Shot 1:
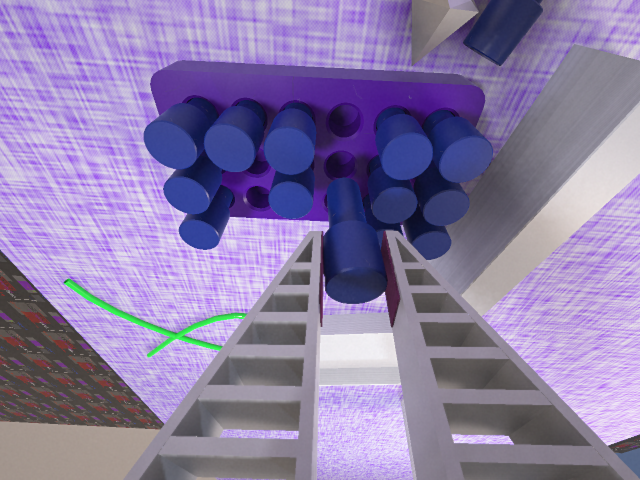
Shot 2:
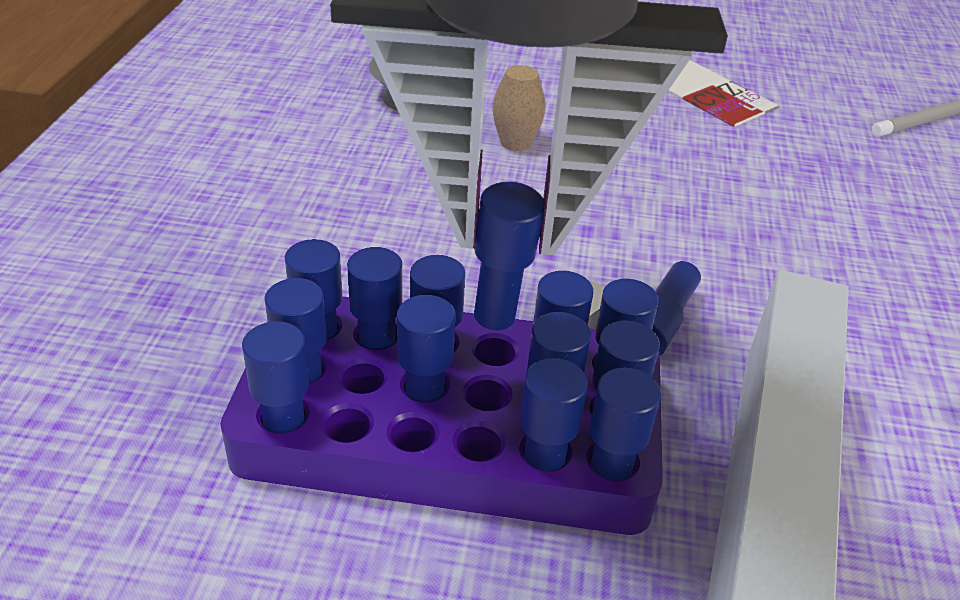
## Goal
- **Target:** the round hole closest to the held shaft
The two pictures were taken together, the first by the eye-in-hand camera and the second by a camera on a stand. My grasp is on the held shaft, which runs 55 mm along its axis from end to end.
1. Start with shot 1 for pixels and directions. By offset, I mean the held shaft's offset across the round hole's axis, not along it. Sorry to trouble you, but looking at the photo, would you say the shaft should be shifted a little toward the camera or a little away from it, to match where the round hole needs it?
away
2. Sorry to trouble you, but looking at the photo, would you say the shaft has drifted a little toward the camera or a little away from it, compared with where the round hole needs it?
toward
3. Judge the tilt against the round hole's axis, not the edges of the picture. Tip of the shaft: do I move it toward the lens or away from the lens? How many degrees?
Away from the lens, 4°
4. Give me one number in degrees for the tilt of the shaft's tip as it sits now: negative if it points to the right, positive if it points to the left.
+3°
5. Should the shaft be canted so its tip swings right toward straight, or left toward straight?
Right
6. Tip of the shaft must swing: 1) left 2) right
2
